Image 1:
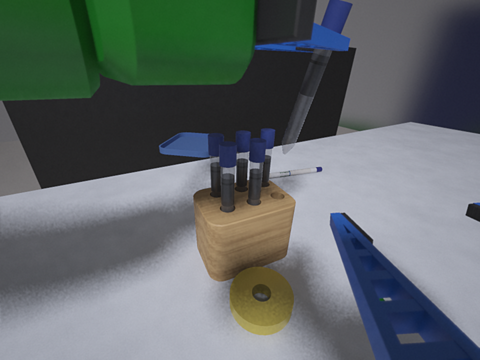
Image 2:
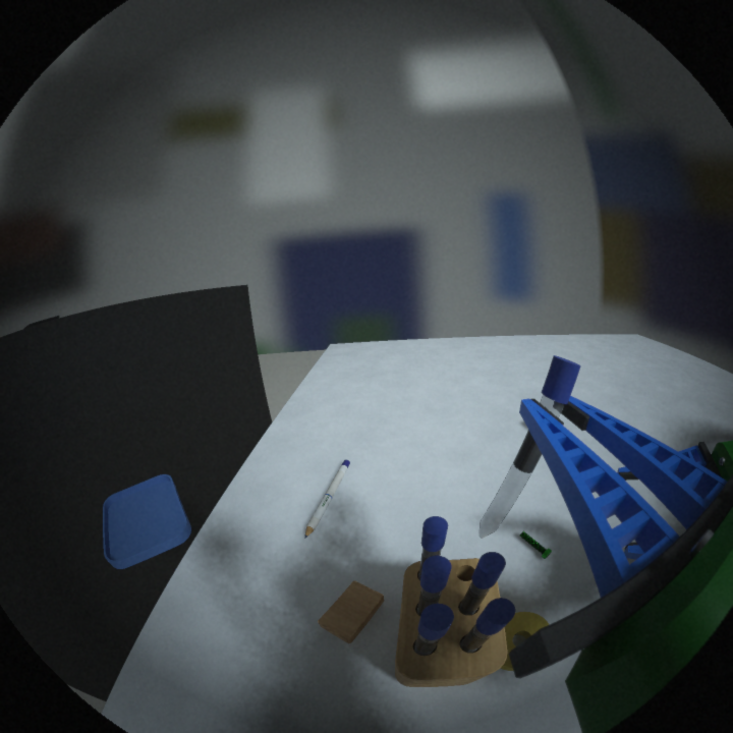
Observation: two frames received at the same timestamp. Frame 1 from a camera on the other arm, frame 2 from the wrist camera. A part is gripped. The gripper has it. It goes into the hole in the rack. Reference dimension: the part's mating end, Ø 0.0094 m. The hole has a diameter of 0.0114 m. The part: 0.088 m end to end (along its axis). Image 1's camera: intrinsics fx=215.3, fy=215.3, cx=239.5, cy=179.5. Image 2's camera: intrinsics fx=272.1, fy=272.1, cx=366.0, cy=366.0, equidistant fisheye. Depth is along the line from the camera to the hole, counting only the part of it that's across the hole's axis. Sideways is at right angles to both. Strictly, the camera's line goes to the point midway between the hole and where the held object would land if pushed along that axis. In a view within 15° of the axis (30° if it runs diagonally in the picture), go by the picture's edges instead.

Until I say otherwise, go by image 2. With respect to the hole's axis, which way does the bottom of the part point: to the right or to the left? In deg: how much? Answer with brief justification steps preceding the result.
Bottom at (480, 536)
50 mm back along its center line: (530, 452)
If it were straight, that would be at (503, 455)
The difference has a component of 26.7 px to the right
At about 2.5 px/mm, that's 26.7 / 2.5 = 10.7 mm
Its upper end leans asin(10.7 / 50) = 12° that way, so its bottom points to the left
So: left, 12°

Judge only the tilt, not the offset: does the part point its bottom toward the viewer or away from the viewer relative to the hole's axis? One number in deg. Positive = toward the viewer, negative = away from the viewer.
9

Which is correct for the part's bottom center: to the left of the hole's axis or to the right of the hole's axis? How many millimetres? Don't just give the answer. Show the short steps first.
Bottom at (480, 536), hole at (466, 573)
Gap along the axis ≈ 36.7 mm
Pushed straight in, it lands at (467, 572)
Its miss has a component of 1.1 px to the right
Scale that way ≈ 1.7 px/mm
Offset = 1.1 / 1.7 = 0.6 mm
So: right, 0.6 mm

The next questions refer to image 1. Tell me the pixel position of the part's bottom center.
(284, 153)

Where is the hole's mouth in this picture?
(277, 195)

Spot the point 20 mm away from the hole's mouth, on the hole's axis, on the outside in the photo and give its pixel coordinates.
(280, 173)

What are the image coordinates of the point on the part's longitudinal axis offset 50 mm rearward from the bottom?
(310, 82)

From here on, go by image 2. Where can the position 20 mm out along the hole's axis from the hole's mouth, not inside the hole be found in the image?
(472, 555)

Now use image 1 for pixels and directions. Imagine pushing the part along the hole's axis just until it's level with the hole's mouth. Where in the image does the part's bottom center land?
(278, 196)

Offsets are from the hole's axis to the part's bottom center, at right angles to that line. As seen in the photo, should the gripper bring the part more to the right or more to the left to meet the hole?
It should bring it more to the left.
